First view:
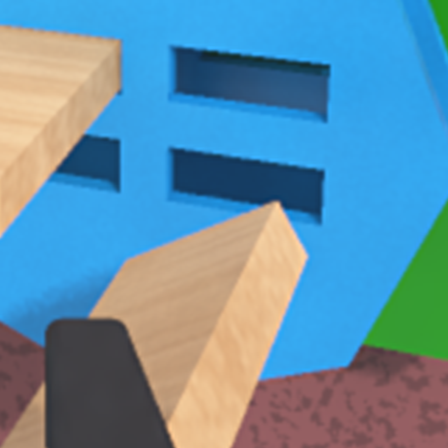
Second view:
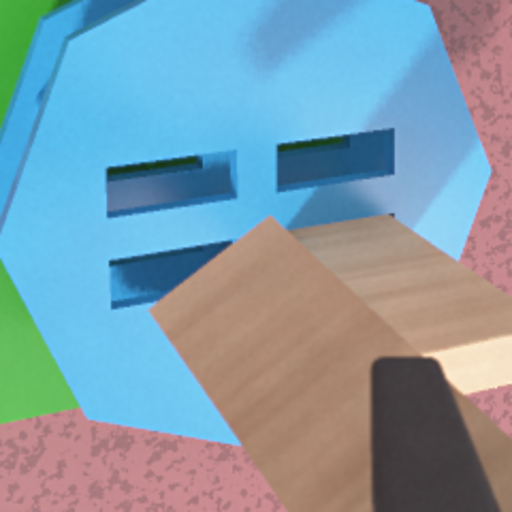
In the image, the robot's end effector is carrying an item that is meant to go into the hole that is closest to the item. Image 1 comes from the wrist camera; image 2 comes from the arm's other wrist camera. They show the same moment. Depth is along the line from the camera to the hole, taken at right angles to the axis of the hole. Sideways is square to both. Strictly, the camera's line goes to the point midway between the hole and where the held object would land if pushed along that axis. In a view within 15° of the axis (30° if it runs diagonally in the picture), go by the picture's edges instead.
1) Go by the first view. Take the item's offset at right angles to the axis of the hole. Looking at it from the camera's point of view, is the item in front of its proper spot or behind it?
front

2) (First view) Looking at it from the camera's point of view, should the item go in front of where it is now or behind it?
behind

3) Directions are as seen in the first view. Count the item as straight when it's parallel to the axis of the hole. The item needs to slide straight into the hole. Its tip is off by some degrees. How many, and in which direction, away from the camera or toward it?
2 degrees, away from the camera.

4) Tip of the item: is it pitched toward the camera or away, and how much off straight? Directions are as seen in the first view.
Away, 2°

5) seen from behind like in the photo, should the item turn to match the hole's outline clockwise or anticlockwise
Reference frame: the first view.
clockwise

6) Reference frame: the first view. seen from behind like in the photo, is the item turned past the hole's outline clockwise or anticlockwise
anticlockwise

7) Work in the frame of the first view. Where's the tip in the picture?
(215, 257)

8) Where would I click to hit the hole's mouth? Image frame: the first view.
(243, 185)

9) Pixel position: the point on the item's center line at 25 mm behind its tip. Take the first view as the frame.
(149, 379)

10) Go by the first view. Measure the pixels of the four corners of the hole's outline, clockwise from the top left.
(167, 146), (324, 169), (321, 226), (166, 200)

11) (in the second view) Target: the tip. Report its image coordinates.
(222, 280)

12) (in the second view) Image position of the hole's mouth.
(173, 183)

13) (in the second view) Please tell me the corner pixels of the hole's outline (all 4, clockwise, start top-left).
(105, 167), (236, 149), (237, 198), (107, 218)

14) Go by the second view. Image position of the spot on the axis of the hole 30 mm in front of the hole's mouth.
(255, 261)

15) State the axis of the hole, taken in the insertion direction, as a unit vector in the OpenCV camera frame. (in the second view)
[-0.39, -0.16, 0.91]

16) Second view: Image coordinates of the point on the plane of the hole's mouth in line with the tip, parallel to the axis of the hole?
(158, 212)

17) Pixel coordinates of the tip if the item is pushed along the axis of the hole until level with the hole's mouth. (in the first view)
(263, 159)
